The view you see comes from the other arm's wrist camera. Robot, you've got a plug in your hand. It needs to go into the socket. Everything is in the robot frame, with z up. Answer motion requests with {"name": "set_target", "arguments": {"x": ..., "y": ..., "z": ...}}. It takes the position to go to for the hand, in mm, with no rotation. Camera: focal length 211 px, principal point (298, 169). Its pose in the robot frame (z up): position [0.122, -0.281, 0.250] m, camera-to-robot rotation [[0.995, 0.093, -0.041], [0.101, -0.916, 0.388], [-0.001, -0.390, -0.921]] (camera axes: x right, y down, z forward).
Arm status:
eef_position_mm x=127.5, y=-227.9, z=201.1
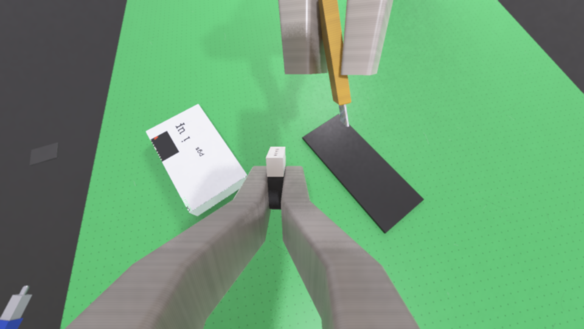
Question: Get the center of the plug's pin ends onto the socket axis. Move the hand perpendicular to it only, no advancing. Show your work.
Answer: Now at x=127.5, y=-227.9, z=201.1
Move by x=-25.0, y=6.9, z=-9.1
x: 127.5 - 25.0 = 102.5
y: -227.9 + 6.9 = -221.0
z: 201.1 - 9.1 = 192.0
Answer: {"name": "set_target", "arguments": {"x": 102.5, "y": -221.0, "z": 192.0}}
